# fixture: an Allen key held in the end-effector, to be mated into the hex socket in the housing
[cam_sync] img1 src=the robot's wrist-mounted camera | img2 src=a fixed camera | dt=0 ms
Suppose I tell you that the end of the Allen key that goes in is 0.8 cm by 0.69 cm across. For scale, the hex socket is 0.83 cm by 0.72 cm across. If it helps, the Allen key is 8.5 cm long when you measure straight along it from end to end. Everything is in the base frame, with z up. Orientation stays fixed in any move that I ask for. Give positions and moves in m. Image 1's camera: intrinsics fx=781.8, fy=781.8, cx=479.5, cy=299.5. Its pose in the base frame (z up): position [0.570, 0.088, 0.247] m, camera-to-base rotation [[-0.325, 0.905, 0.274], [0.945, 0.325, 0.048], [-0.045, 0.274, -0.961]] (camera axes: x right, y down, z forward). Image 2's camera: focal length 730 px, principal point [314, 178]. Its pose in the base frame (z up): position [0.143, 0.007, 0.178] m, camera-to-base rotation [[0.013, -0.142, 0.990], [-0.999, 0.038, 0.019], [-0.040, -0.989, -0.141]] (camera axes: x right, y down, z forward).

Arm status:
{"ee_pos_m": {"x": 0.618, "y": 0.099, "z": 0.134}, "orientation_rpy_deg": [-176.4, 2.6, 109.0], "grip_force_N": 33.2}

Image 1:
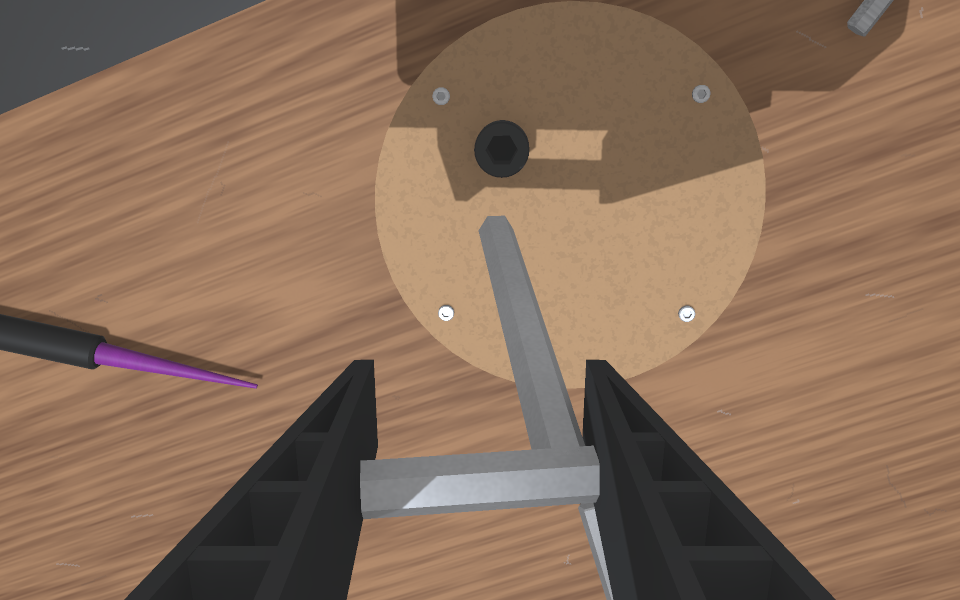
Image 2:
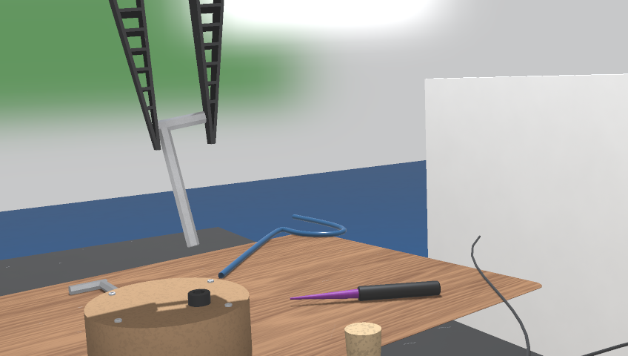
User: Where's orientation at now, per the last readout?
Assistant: [-176.4, 2.6, 109.0]
